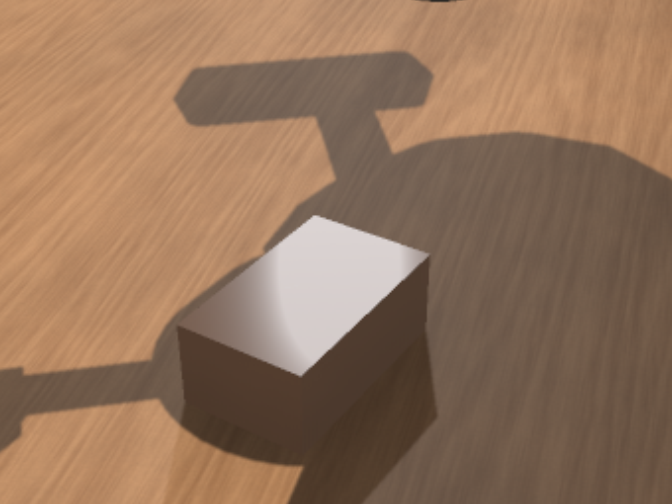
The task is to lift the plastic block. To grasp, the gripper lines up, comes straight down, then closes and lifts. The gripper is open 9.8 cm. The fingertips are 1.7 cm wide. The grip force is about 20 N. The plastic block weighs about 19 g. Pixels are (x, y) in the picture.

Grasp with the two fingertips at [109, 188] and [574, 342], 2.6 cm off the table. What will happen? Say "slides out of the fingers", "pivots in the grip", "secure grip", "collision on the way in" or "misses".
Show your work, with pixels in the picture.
Way in: clear.
Between the pads: nothing. They close 0.8 cm short of it.
Answer: misses
